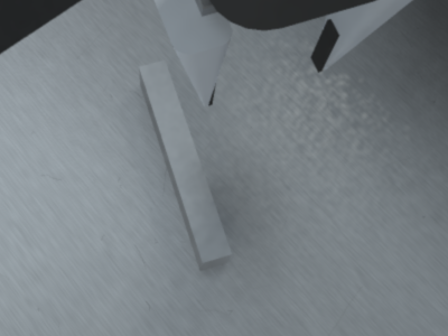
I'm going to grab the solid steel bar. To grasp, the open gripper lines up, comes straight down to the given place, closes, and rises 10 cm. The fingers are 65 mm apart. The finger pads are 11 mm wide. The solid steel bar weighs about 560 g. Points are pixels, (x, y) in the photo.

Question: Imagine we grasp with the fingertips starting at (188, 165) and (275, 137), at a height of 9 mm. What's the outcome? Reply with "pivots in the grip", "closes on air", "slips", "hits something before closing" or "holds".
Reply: hits something before closing
